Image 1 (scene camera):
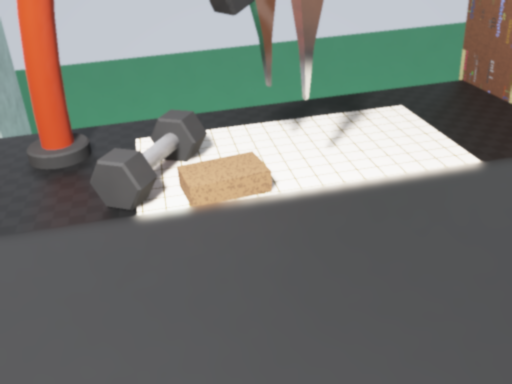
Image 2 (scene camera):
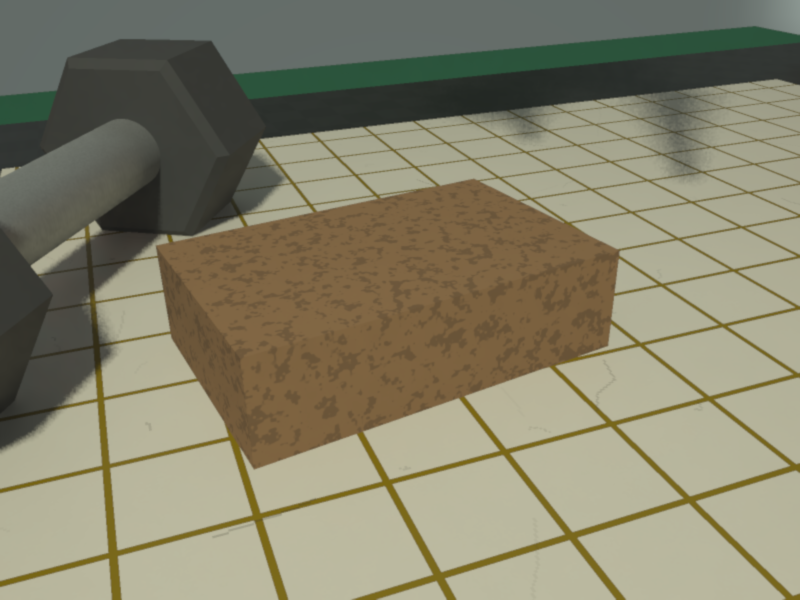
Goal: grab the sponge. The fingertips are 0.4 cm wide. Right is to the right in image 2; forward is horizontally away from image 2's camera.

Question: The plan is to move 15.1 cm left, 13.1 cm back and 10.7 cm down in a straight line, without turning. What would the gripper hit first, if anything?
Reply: The dumbbell
